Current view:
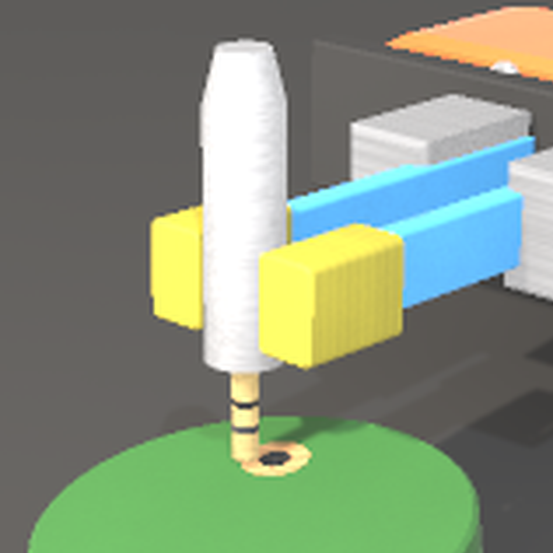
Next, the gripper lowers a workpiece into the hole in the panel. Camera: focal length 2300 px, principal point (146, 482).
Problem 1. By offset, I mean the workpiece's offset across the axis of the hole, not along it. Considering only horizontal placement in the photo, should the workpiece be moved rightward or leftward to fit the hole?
It should be moved rightward.
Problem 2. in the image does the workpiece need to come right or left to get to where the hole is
right
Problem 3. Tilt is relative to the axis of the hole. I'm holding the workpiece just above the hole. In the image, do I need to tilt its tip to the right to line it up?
Yes
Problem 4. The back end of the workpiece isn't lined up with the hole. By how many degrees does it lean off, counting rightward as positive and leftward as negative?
+7°
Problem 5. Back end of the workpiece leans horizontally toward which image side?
Right
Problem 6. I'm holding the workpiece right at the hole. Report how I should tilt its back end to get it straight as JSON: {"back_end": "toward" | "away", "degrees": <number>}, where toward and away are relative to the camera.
{"back_end": "toward", "degrees": 4}
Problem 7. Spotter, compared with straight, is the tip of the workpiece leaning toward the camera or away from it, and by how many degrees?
Toward the camera, 4°
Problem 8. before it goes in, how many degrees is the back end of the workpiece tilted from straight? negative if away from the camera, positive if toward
-4°
